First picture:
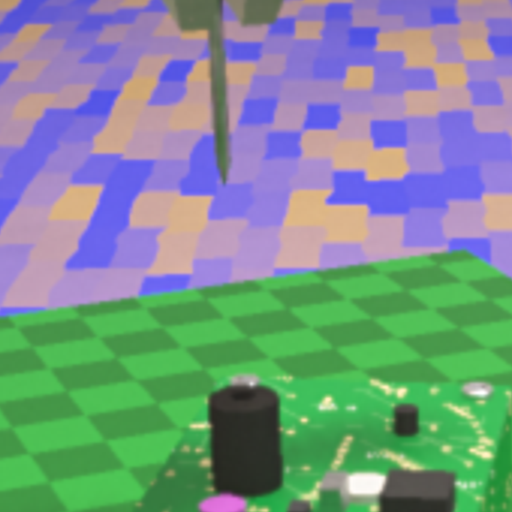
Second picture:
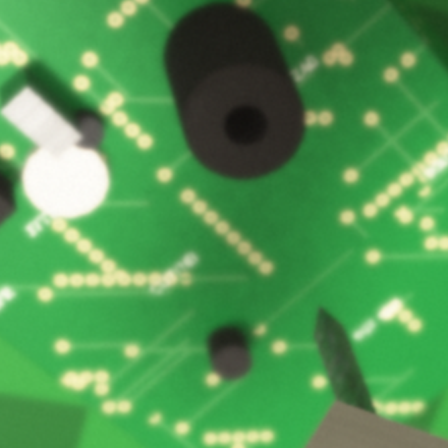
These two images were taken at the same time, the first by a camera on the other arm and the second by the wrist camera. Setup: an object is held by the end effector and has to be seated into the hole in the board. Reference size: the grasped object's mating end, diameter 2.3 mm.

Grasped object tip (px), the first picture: (224, 185)
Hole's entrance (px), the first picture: (243, 395)
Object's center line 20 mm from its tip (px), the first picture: (216, 42)
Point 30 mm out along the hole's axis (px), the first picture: (232, 196)
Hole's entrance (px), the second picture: (245, 125)
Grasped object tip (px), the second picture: (320, 308)
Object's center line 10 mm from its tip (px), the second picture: (349, 386)
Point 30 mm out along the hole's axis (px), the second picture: (310, 307)
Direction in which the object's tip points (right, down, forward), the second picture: [-0.28, -0.62, 0.74]
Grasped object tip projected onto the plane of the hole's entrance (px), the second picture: (250, 115)
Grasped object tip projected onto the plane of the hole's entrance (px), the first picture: (236, 396)
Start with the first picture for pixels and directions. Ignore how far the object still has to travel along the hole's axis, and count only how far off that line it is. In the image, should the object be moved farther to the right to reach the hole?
Yes
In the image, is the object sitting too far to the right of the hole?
No
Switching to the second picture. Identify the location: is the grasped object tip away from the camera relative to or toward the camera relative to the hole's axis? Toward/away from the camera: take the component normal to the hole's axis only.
Toward
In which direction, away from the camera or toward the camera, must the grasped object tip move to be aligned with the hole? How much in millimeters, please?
Away, 0.8 mm
